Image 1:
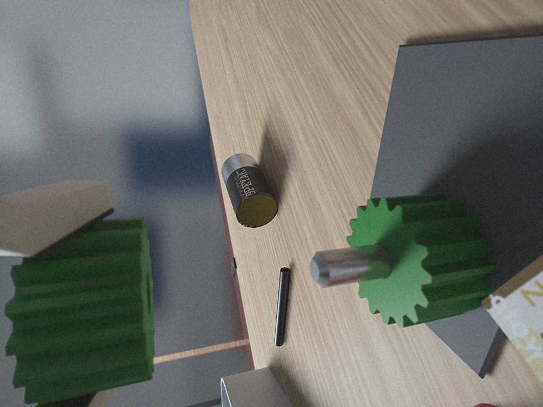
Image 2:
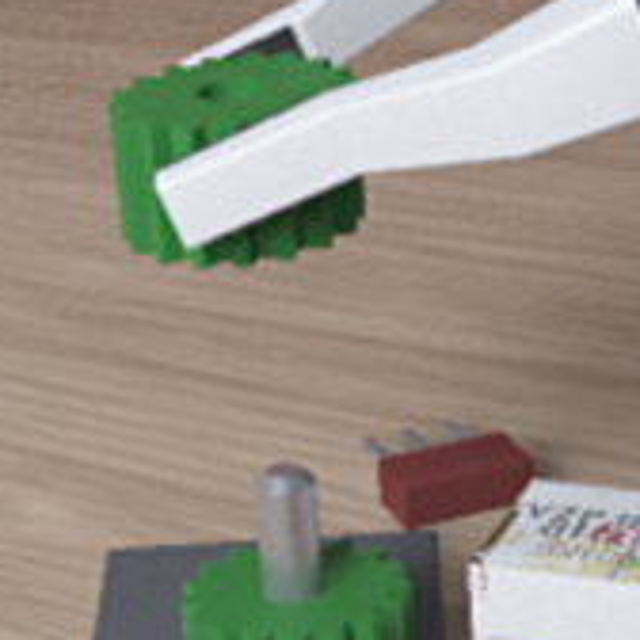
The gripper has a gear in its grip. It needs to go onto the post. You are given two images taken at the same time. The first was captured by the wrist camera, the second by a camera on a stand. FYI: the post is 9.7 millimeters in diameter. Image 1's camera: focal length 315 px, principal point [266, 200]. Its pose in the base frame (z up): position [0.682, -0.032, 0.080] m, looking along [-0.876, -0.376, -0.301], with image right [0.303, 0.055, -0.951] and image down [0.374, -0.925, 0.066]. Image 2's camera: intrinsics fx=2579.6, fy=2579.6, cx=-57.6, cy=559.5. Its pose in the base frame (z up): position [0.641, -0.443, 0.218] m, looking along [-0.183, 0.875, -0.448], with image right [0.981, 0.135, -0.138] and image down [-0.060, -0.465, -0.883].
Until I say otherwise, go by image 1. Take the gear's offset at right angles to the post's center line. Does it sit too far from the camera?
Yes.
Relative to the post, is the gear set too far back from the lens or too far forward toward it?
Too far back from the lens, 3.1 mm.
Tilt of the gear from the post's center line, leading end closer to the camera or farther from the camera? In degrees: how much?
0 deg
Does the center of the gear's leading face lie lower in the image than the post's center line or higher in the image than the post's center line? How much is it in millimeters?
0.3 mm higher
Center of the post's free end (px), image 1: [314, 270]
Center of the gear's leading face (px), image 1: [148, 293]
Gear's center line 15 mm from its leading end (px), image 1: [75, 303]
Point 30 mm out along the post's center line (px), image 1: [198, 287]
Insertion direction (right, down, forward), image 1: [0.95, -0.07, 0.30]
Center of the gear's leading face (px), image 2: [243, 224]
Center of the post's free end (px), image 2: [283, 469]
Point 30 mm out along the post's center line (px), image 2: [267, 289]
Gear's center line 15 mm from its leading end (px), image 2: [234, 127]
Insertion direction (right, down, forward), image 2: [0.14, 0.88, 0.45]
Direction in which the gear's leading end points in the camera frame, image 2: [0.14, 0.88, 0.45]
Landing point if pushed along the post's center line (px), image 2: [266, 475]
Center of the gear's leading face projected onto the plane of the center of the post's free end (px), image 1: [309, 269]
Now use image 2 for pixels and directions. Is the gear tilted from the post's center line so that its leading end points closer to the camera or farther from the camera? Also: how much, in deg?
0 deg
